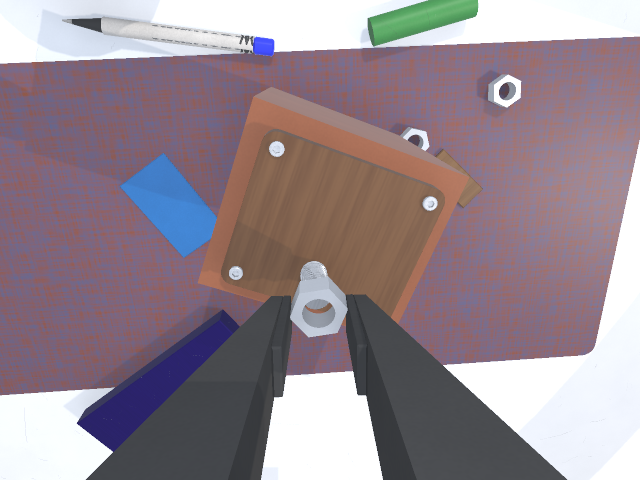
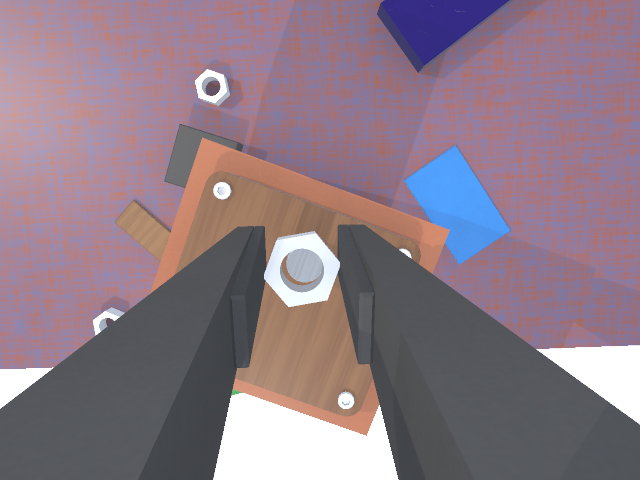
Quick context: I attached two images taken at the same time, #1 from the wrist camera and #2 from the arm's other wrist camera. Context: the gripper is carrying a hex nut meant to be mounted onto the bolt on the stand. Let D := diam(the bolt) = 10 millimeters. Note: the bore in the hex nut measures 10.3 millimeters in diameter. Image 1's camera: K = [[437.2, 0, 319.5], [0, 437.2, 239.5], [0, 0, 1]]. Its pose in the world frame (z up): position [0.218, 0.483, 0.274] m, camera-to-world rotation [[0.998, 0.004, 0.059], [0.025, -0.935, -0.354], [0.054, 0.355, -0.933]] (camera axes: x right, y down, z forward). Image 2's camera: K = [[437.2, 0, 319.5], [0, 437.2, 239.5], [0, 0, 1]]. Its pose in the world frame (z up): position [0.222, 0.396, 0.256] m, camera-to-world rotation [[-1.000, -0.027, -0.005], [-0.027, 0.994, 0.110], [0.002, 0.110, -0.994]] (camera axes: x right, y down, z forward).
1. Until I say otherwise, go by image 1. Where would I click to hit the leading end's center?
[318, 299]
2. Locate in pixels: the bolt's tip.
[316, 297]
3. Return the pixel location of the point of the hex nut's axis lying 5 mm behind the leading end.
[318, 307]
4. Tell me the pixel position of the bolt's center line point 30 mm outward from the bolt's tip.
[321, 350]
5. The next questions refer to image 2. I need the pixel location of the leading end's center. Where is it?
[302, 265]
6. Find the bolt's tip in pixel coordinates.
[304, 264]
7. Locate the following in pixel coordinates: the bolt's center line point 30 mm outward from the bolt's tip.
[299, 290]
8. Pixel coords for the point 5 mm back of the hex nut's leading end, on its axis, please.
[302, 268]
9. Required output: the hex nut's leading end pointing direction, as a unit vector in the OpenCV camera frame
[-0.04, -0.09, 1.00]
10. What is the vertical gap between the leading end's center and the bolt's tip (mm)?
1.8 mm
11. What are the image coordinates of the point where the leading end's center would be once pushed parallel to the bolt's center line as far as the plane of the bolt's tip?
[302, 264]
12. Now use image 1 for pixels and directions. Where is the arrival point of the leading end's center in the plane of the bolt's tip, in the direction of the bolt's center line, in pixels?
[318, 297]
